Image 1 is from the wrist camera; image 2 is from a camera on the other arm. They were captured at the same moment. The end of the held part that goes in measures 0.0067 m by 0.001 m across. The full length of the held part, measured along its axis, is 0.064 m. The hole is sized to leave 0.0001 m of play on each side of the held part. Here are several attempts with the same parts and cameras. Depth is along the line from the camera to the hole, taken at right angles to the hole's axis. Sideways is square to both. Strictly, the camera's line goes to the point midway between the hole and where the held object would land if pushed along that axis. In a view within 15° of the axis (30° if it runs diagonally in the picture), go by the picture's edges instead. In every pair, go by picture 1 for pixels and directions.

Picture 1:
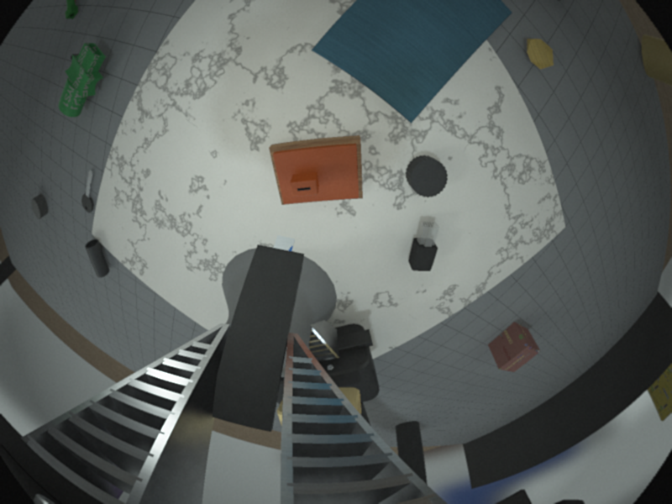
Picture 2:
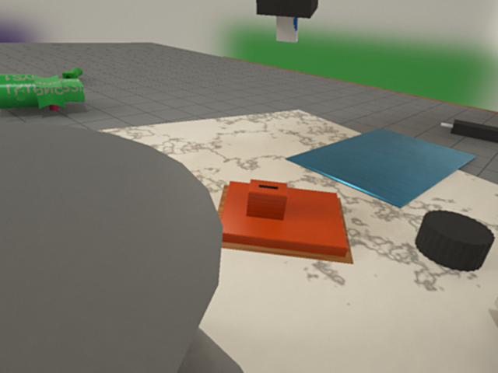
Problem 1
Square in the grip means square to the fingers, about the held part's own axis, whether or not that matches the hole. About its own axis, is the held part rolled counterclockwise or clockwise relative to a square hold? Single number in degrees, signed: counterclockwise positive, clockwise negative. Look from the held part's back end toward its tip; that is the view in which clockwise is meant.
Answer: 1
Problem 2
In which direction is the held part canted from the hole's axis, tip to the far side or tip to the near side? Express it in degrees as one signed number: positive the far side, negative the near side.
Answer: -11
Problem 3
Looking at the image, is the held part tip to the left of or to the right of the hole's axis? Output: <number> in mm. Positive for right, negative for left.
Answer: -2.7
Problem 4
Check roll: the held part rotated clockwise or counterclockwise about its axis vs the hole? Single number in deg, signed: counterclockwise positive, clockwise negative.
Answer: -16
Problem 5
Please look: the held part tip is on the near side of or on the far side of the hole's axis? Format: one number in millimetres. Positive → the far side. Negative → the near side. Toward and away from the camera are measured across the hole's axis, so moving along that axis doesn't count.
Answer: -6.2

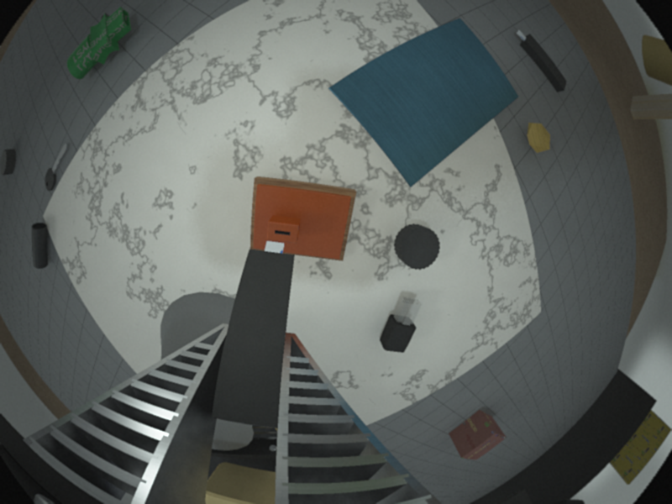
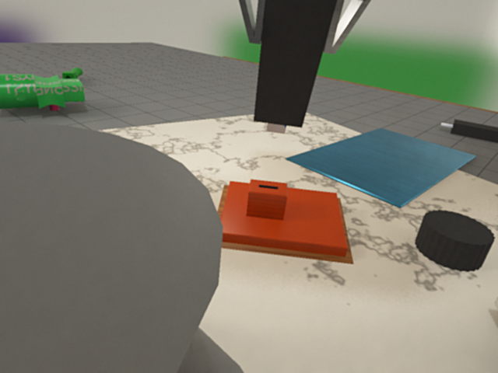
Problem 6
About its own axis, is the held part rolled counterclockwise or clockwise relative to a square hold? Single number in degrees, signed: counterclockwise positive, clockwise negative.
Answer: 0
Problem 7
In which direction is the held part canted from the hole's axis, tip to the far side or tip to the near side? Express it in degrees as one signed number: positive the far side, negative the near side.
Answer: -21
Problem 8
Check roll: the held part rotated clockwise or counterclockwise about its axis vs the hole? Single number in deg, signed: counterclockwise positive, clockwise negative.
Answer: -1
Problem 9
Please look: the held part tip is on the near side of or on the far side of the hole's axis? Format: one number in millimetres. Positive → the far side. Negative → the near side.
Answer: -3.5

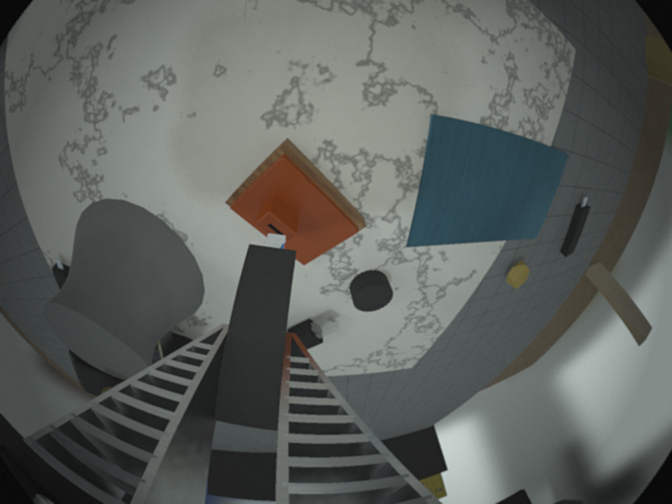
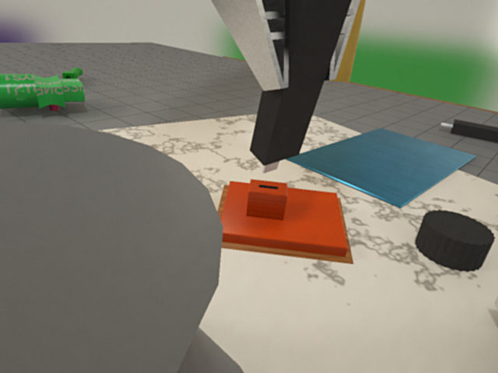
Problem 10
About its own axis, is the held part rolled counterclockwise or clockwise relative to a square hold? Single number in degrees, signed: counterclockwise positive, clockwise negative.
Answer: 0
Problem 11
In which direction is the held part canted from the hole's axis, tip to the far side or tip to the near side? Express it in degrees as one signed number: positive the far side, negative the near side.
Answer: -10
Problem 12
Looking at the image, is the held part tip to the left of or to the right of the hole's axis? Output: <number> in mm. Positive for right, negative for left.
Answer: 1.1
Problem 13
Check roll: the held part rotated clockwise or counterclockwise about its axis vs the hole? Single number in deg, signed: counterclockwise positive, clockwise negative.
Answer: 39
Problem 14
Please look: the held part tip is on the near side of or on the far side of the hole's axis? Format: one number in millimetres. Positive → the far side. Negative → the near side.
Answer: -2.5

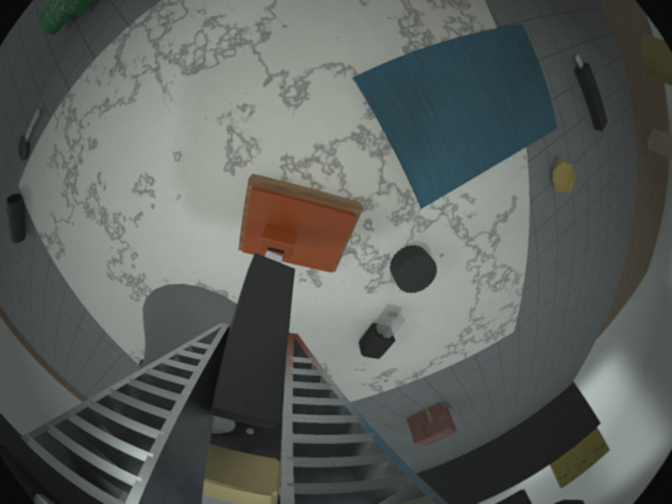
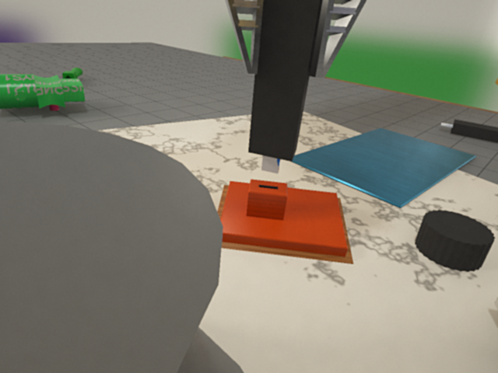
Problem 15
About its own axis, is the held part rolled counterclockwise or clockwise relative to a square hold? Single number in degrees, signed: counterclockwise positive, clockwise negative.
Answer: -19
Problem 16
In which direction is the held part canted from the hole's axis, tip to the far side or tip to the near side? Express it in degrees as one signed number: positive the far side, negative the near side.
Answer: 0
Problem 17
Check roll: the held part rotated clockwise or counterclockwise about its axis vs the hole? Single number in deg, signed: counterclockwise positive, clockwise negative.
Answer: -11
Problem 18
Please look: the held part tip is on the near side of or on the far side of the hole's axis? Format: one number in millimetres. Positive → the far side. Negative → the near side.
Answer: -2.2
